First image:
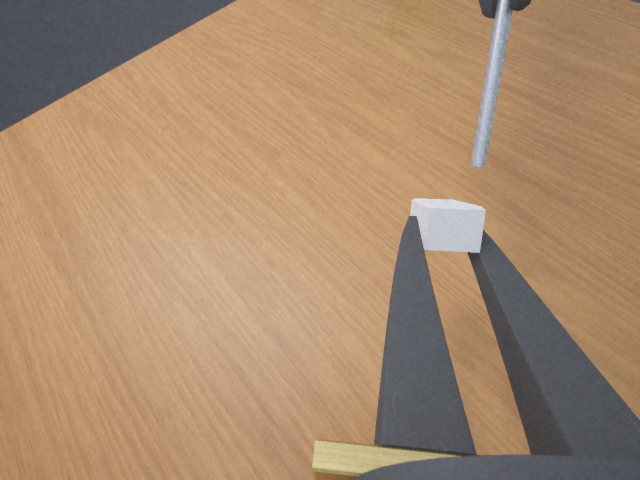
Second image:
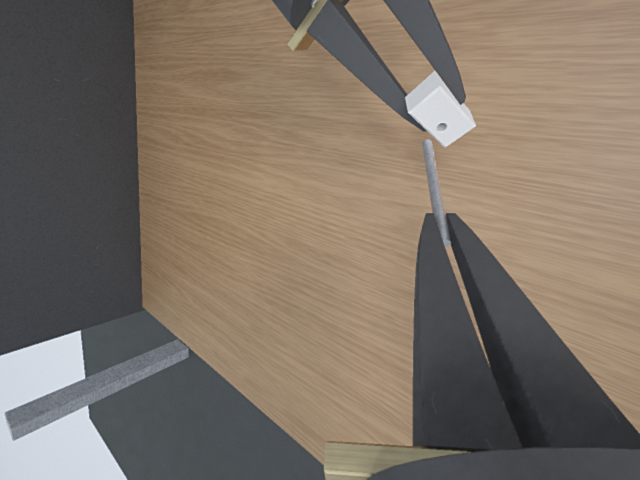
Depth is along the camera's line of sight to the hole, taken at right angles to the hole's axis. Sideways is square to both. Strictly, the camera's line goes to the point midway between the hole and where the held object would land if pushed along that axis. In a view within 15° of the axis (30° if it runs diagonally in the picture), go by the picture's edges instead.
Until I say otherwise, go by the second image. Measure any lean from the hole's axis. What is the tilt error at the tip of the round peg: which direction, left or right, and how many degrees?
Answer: Right, 2°
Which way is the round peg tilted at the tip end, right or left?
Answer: Right
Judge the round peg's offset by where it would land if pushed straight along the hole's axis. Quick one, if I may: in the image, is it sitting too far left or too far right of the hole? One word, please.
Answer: left
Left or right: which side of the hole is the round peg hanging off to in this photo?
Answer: left
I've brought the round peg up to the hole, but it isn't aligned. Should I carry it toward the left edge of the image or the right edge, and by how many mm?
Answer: The right edge, 9.6 mm
